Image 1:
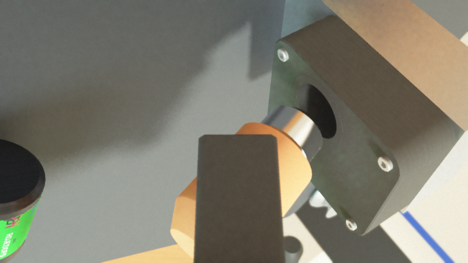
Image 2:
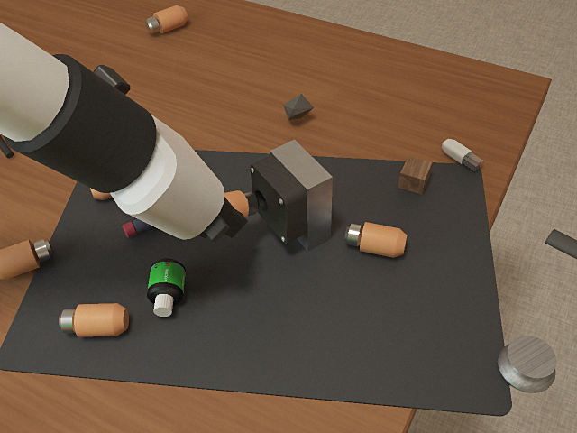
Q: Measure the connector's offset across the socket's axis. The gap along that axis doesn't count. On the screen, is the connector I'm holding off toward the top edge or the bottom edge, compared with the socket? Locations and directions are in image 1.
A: bottom
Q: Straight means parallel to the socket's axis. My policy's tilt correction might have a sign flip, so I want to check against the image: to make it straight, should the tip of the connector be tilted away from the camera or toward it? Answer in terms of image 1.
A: The tip should be tilted toward the camera.
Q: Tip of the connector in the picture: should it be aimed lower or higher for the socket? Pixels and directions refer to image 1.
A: lower
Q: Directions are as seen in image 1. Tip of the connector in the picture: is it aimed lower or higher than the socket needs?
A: higher
